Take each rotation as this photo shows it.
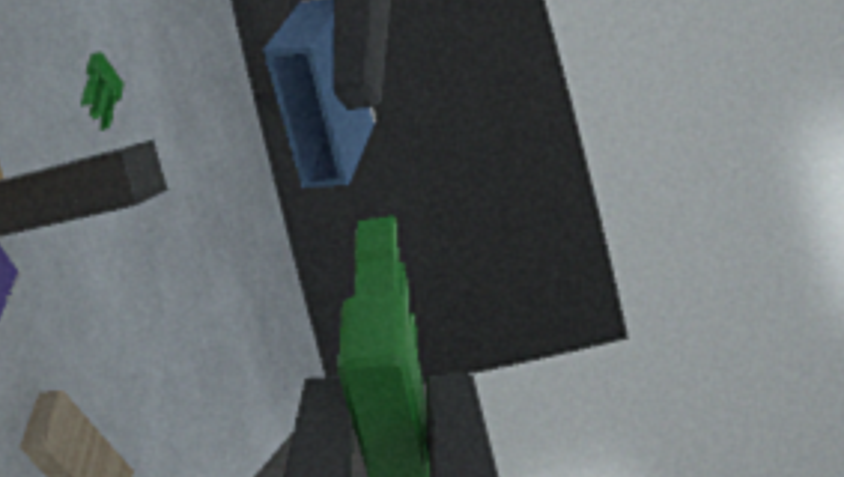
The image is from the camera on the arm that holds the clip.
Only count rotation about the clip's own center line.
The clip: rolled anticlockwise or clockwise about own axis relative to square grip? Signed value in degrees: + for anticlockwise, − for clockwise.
9
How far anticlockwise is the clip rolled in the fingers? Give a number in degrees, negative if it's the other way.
9
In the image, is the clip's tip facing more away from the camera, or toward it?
away
